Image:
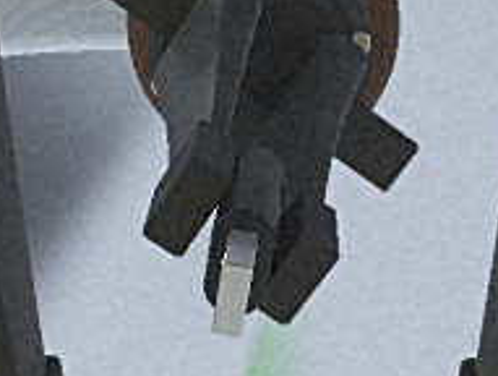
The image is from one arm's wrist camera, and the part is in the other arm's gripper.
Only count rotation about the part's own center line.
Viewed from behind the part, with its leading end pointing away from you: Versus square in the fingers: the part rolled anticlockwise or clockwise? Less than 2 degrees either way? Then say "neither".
clockwise
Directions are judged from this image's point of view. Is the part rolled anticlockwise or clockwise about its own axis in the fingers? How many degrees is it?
anticlockwise, 24.5 degrees
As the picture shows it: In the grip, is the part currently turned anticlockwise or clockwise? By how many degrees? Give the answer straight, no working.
anticlockwise, 24.5 degrees
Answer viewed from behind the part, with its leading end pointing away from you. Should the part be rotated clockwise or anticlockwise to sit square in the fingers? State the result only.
anticlockwise
